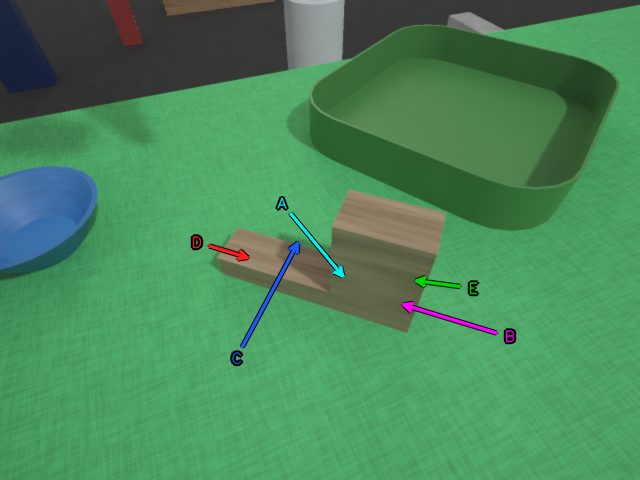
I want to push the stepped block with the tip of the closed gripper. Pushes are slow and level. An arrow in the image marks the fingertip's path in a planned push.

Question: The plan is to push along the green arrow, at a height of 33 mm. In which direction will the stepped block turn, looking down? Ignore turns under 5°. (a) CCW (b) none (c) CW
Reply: b
